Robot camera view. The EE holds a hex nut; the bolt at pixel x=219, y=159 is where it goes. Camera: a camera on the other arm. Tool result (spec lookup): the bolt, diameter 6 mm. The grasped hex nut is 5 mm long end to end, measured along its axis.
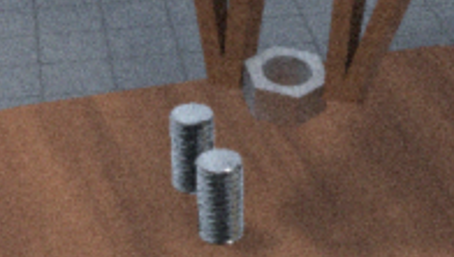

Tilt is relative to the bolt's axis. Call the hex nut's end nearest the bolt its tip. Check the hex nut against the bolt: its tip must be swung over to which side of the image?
Right
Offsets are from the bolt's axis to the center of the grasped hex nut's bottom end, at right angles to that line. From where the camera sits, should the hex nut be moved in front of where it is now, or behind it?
in front
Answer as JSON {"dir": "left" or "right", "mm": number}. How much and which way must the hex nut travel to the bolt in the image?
{"dir": "left", "mm": 8.3}
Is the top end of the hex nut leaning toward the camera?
Yes
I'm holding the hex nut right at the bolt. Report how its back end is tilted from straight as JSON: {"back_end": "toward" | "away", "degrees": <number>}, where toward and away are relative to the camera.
{"back_end": "toward", "degrees": 10}
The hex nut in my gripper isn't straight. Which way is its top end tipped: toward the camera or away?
Toward the camera.
